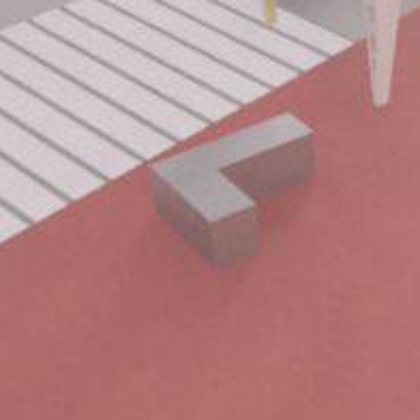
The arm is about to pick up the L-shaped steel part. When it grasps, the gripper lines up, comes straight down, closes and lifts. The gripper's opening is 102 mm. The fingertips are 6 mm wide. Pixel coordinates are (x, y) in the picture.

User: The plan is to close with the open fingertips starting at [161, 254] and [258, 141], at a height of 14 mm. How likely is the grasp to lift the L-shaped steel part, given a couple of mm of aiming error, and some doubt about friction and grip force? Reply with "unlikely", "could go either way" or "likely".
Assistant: unlikely
